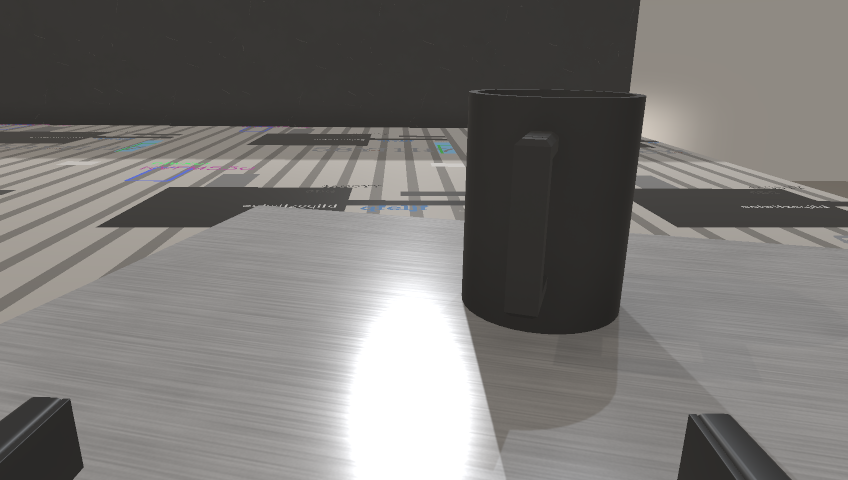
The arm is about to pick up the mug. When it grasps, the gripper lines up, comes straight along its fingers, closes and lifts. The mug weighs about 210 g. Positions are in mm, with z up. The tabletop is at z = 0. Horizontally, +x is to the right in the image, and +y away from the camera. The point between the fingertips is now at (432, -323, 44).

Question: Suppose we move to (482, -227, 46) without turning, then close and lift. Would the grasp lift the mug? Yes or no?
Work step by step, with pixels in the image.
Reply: Open fingertips: (396, 249) and (708, 255)
Their height above the table: 46 mm
Way in: clear.
Between the pads: nothing. They close 5 mm short of it.
Answer: No

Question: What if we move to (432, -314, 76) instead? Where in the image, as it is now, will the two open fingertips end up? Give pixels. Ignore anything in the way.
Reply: (78, 234) and (686, 246)

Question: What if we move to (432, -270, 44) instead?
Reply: (197, 305) and (591, 314)

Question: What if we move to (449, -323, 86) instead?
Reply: (141, 193) and (837, 206)

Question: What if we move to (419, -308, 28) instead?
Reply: (72, 448) and (574, 461)
